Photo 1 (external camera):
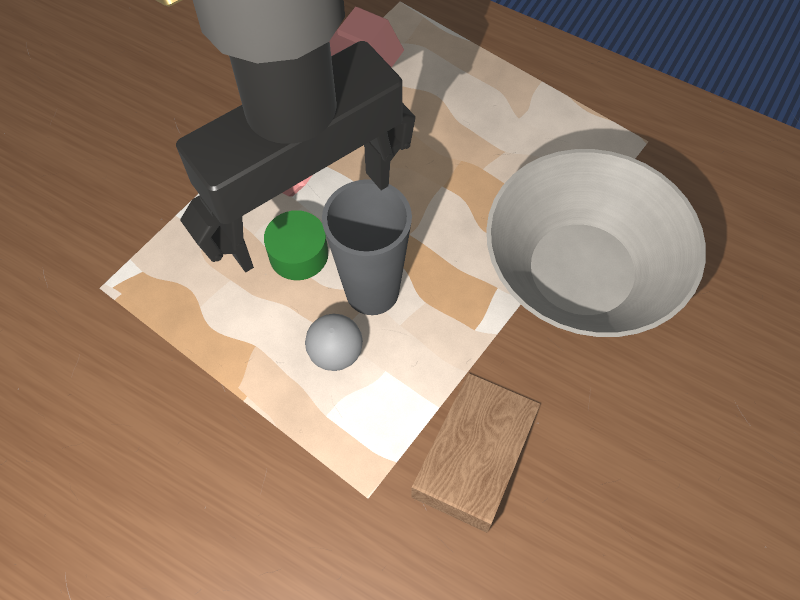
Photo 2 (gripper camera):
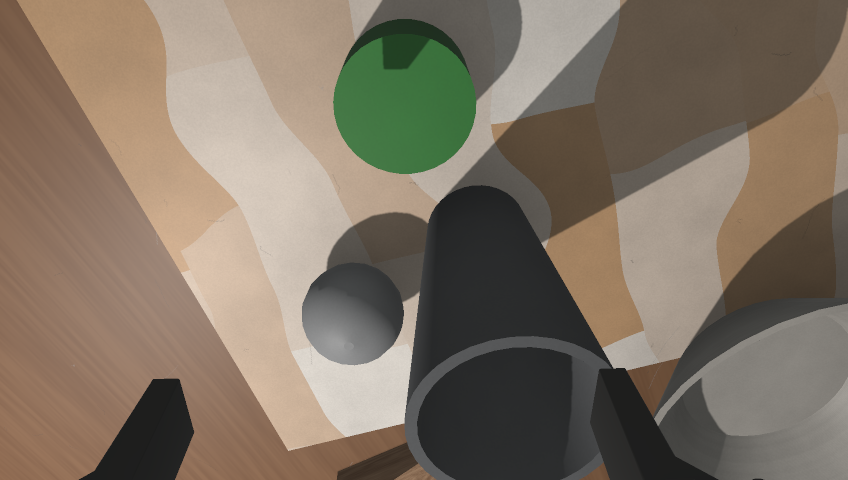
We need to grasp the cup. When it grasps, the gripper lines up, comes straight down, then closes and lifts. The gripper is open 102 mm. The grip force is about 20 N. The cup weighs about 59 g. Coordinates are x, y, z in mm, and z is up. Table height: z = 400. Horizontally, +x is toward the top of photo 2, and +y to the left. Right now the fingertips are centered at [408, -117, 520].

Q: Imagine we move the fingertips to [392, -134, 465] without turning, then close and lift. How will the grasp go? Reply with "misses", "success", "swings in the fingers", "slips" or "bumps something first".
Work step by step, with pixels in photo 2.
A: Open fingertips: [298, 323] and [595, 316]
Their height above the table: 65 mm
Way in: clear.
The fingers overlap it by 47 mm from their tips.
Width at the pads: 64 mm
Once gripped, the pads press on it about 5° from head-on.
Weight: about 59 g
Center of mass: [491, 304], 1 mm horizontally from the middle of where it's gripped
The pads can hold that.
Answer: success

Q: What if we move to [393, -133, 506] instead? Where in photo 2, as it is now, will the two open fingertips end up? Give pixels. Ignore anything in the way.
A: [271, 409] and [630, 401]

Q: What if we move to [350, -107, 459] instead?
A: [242, 402] and [506, 396]

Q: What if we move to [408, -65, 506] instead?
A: [11, 372] and [392, 363]

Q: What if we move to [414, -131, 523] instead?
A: [239, 399] and [660, 389]

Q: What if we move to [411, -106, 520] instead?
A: [143, 400] and [554, 390]

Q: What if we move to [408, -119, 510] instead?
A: [208, 378] and [593, 369]
